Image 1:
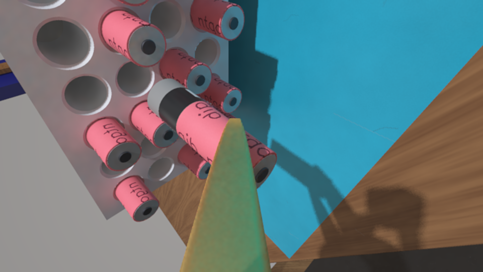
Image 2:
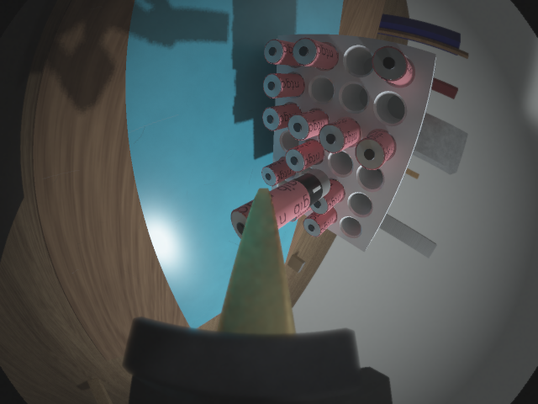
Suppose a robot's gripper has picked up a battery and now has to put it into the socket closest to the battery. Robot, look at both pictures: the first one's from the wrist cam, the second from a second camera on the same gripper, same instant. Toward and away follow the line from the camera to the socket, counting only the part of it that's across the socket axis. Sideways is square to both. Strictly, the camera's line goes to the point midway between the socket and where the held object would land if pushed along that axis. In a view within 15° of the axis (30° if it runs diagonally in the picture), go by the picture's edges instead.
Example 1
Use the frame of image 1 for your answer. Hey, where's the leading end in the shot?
x=165, y=96
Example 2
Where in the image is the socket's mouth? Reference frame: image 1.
x=135, y=78
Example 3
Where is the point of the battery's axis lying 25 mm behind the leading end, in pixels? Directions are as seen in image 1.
x=193, y=119
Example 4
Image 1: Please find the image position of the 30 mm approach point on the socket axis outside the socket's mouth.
x=161, y=98
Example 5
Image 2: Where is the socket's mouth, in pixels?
x=340, y=163
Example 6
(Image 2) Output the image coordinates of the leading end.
x=318, y=182
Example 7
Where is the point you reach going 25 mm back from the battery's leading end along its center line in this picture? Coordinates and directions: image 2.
x=297, y=195
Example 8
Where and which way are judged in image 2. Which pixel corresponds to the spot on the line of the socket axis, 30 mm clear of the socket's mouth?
x=322, y=175
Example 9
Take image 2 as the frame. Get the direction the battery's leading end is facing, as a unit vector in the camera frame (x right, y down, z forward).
[0.70, -0.39, 0.60]
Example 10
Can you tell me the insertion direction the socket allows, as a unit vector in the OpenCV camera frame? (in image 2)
[0.70, -0.43, 0.56]
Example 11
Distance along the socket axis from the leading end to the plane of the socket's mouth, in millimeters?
35.2 mm
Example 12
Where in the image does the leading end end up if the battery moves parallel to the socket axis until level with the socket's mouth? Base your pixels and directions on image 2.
x=339, y=167
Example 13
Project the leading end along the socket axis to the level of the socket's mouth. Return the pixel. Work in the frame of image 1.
x=134, y=73
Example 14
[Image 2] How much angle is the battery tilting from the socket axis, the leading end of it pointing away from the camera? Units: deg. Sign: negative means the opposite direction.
+2
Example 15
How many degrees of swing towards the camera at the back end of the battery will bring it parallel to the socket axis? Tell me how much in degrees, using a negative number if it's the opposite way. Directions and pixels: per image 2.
-2
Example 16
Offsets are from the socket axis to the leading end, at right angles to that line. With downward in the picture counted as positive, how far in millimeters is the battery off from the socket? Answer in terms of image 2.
+2.3 mm
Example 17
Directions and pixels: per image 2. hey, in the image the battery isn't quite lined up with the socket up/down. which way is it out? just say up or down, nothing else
down
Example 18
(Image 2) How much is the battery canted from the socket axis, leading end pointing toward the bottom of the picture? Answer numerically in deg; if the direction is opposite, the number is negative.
+2
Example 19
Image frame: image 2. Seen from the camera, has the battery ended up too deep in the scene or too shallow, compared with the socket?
Too deep
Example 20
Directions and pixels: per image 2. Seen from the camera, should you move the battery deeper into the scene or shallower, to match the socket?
Shallower
